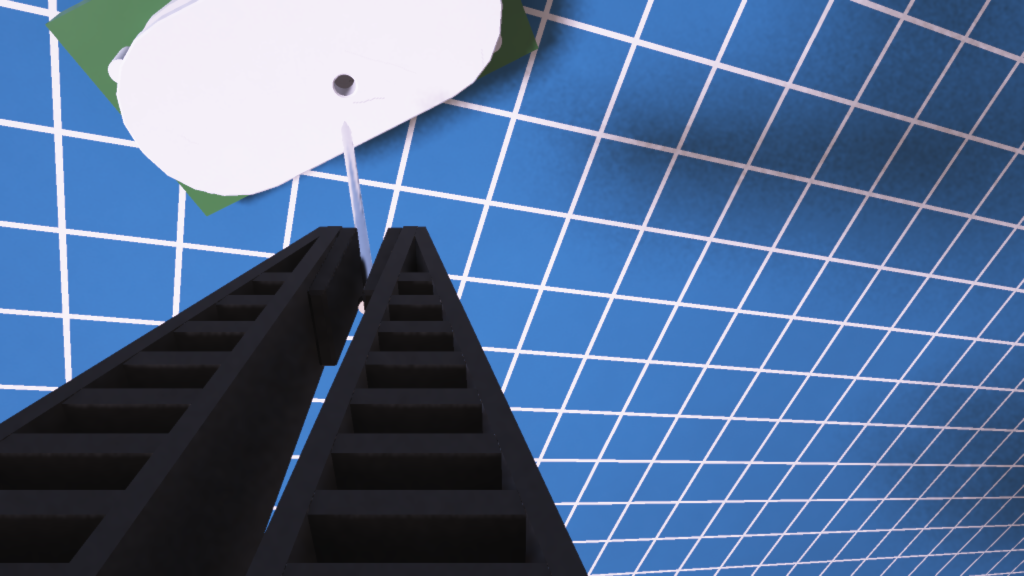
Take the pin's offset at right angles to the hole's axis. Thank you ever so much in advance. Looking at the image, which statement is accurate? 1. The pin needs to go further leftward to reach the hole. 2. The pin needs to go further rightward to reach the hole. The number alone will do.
2

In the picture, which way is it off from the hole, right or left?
left

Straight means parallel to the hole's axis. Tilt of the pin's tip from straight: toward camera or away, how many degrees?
Toward, 16°

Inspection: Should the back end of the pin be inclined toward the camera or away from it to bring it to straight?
The back end should be inclined 16° toward the camera.
